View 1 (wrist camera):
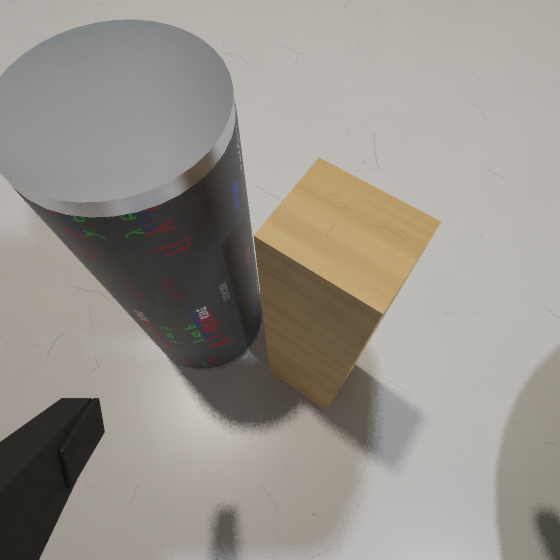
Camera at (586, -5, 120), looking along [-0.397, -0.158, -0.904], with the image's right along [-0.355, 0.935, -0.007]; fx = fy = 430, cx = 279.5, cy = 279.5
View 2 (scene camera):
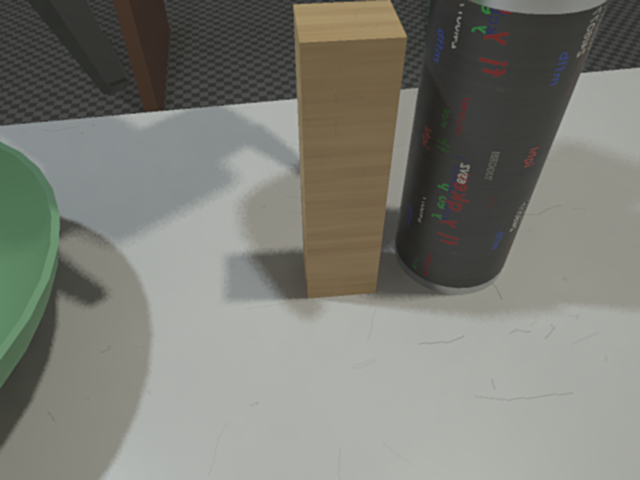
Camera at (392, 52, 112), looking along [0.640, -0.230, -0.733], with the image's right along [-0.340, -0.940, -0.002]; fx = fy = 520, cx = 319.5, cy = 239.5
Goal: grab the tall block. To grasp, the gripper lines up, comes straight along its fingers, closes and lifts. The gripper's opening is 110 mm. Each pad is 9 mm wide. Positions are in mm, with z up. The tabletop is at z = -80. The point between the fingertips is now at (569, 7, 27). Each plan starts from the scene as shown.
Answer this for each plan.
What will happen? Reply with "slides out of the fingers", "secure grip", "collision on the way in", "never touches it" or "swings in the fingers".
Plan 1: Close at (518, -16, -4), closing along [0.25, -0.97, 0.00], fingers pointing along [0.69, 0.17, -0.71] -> collision on the way in
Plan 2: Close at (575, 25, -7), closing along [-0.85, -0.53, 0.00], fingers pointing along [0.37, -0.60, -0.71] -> collision on the way in
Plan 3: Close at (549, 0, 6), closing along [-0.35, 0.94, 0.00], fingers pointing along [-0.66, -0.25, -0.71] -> slides out of the fingers
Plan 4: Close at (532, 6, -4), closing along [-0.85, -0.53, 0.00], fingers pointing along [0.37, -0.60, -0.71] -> slides out of the fingers
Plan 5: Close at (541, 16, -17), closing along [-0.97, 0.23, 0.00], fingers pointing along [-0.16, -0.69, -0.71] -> never touches it
